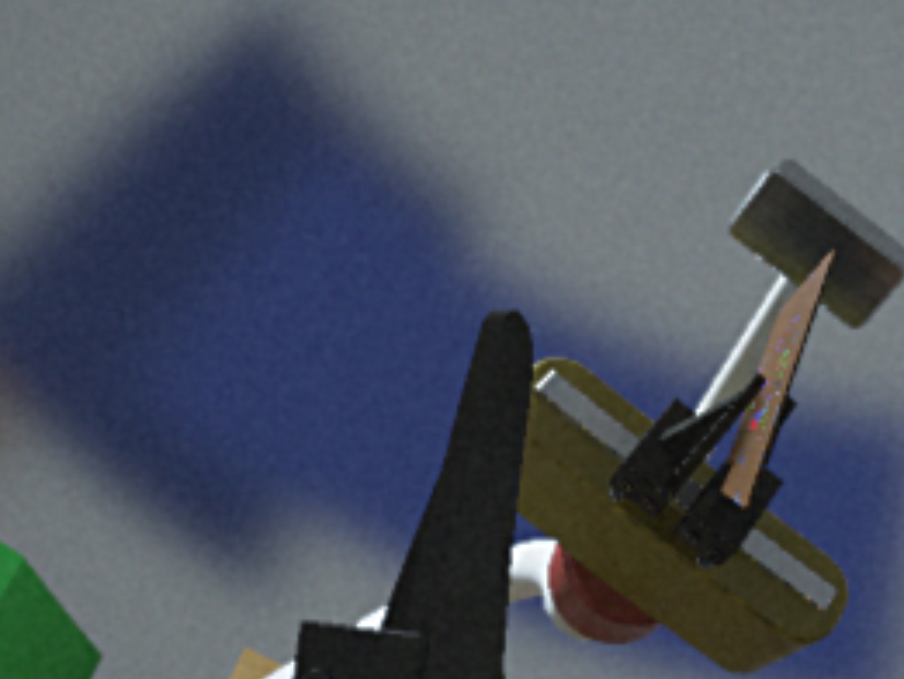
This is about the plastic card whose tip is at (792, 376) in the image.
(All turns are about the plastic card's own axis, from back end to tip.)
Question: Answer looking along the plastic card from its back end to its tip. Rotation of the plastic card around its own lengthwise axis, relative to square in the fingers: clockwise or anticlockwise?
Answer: Clockwise
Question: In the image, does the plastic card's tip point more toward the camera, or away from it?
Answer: Toward
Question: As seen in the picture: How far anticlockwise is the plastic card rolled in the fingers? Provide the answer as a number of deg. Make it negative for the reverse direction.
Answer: 19
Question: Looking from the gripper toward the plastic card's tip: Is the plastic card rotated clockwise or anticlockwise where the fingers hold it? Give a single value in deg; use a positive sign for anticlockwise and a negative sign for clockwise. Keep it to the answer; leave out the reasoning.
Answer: -19
